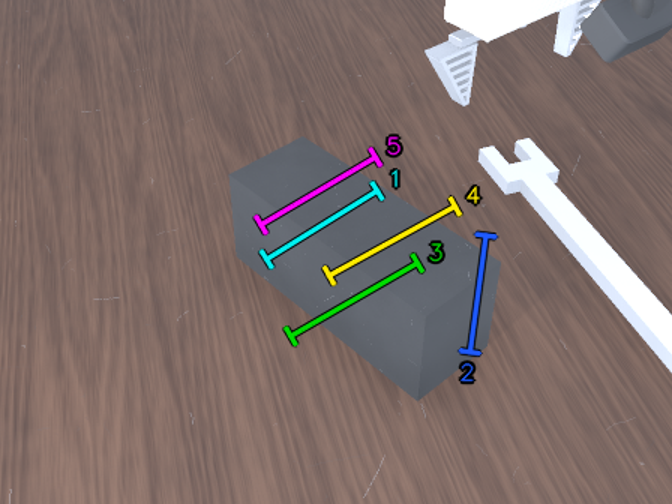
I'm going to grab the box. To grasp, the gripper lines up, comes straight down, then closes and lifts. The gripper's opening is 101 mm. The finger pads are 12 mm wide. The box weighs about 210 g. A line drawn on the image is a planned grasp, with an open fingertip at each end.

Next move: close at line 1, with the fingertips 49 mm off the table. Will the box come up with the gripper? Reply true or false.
true
